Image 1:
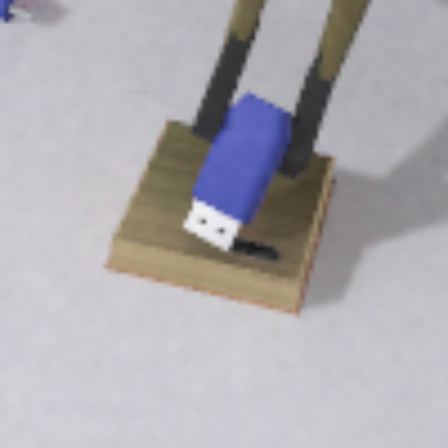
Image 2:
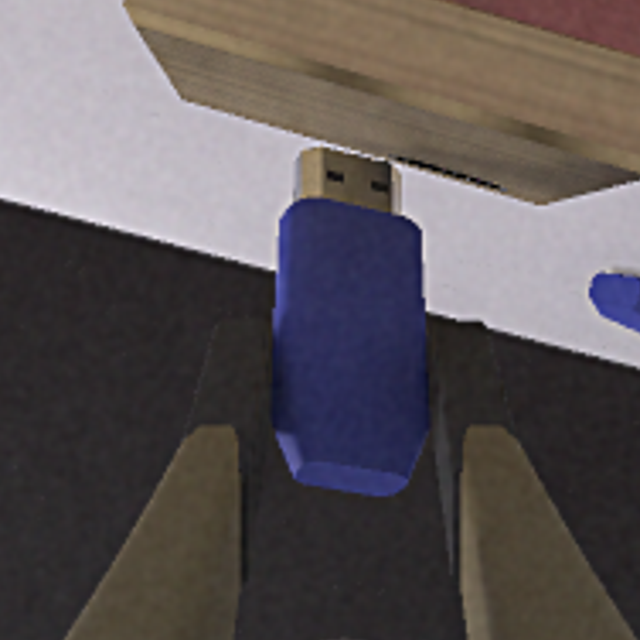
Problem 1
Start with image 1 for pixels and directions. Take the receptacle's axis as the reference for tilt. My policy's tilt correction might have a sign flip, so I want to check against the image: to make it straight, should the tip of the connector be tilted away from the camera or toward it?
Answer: The tip should be tilted away from the camera.
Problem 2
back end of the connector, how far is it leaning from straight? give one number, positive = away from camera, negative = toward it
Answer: +28.8°
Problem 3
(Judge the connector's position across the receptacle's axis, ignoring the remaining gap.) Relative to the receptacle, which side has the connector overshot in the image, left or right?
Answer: Left
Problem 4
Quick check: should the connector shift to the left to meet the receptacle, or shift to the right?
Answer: It should shift to the right.
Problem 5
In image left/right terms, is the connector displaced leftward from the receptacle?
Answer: Yes
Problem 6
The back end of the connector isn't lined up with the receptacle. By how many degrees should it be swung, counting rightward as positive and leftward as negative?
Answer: -16.4°
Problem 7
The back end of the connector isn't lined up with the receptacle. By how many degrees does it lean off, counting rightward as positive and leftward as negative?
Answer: +16.4°
